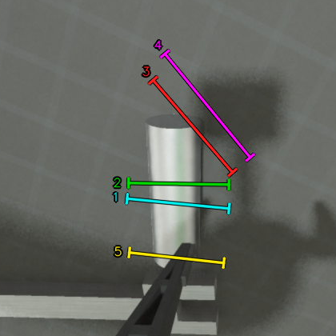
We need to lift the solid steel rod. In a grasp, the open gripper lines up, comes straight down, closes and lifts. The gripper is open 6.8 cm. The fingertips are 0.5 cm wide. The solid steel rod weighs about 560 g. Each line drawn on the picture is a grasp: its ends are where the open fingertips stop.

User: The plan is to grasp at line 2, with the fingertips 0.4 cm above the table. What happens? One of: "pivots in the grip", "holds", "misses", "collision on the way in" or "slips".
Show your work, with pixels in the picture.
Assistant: Open fingertips: [128, 182] and [228, 184]
Way in: clear.
The fingers overlap it by 2.7 cm from their tips.
Width at the pads: 3.1 cm
Once gripped, the pads press on it head-on.
Weight: about 560 g
Center of mass: [175, 193], 0.1 cm horizontally from the middle of where it's gripped
The pads can hold that.
Answer: holds
